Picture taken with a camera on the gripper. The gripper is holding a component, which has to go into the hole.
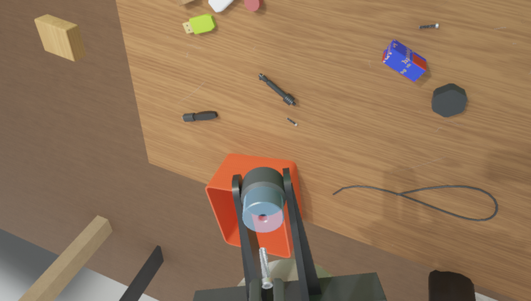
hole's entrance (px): (263, 218)
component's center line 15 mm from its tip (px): (267, 284)
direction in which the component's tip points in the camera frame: [-0.12, -0.62, 0.77]
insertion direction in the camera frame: [0.00, -0.53, 0.85]
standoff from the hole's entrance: 12 mm
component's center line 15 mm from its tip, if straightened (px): (262, 281)
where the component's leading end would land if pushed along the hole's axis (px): (262, 227)
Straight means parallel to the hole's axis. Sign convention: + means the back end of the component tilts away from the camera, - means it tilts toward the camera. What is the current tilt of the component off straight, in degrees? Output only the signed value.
+7
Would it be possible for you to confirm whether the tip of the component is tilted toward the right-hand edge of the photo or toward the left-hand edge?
It is tilted toward the left-hand edge.
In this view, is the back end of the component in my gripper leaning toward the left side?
No
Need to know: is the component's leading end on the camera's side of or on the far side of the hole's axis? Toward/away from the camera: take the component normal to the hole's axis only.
far side
